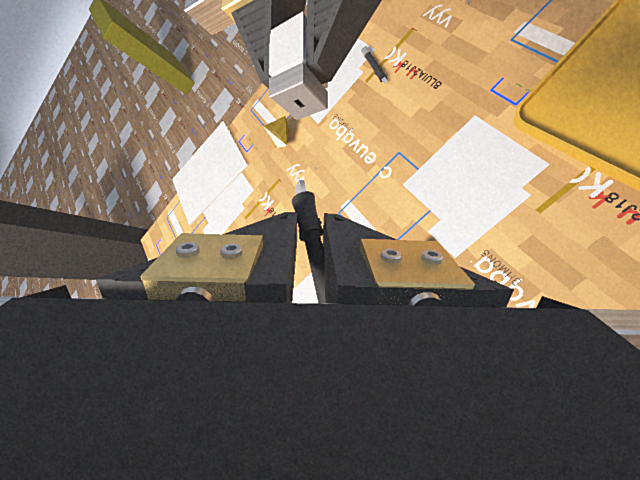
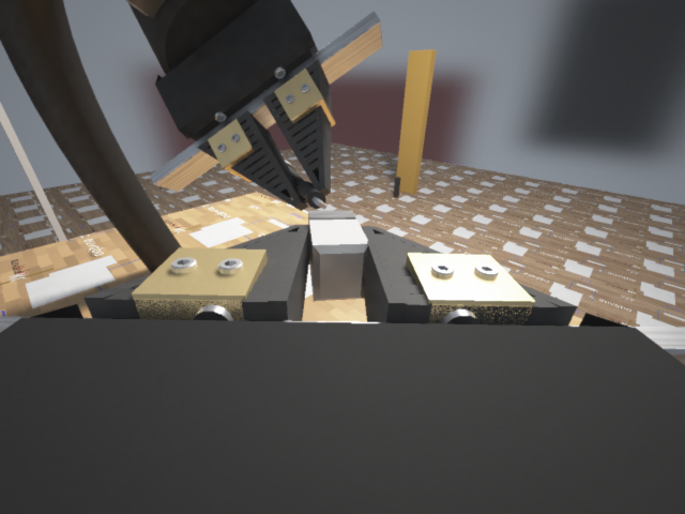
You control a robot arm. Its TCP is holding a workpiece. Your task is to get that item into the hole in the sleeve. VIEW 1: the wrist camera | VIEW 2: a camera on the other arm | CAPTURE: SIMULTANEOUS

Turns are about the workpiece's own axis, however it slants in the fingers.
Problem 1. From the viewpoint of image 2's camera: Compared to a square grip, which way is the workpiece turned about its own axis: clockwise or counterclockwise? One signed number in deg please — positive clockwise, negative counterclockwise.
-22.2

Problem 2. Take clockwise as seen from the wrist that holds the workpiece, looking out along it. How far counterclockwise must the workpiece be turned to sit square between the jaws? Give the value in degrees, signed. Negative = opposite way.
22.2

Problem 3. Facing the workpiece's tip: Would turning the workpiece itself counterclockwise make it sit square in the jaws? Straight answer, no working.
No
